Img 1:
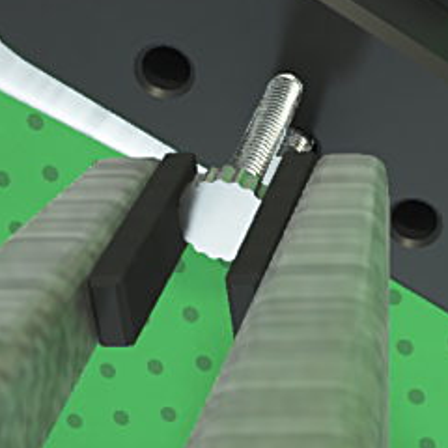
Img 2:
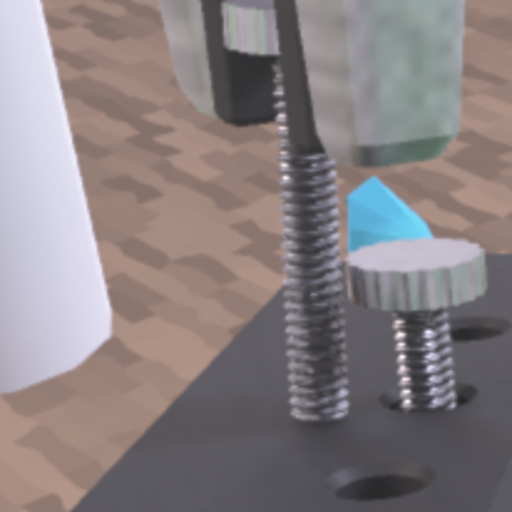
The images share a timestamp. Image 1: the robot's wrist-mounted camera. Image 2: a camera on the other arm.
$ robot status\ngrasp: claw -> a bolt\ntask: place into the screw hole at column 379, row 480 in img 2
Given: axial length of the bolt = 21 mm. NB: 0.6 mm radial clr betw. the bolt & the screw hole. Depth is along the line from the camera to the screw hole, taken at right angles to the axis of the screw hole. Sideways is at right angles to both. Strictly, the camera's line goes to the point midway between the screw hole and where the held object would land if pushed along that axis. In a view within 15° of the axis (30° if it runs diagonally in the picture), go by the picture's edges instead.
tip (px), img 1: x=286, y=88
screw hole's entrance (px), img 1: x=164, y=70
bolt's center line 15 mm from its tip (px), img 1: x=244, y=176
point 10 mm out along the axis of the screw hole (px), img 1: x=129, y=120
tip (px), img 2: x=320, y=415
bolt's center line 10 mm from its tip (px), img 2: x=310, y=229
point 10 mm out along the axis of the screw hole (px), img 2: x=358, y=280
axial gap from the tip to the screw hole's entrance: 0 mm
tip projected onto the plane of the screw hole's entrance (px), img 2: x=320, y=419
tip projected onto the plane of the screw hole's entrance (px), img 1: x=287, y=87
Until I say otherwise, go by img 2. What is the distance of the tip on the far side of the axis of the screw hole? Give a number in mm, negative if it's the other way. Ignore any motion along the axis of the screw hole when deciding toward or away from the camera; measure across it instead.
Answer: 10
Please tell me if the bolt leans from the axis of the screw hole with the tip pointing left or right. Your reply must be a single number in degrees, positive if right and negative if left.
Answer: -3
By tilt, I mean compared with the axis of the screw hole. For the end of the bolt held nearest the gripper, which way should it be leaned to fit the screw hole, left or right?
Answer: left
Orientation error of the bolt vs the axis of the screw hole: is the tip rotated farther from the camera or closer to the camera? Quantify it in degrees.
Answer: 0 degrees
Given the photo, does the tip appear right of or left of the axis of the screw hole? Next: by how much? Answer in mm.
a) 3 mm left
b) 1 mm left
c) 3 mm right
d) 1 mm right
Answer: a
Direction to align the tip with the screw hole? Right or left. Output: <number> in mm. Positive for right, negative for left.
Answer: 3
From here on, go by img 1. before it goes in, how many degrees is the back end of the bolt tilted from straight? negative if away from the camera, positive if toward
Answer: -3°
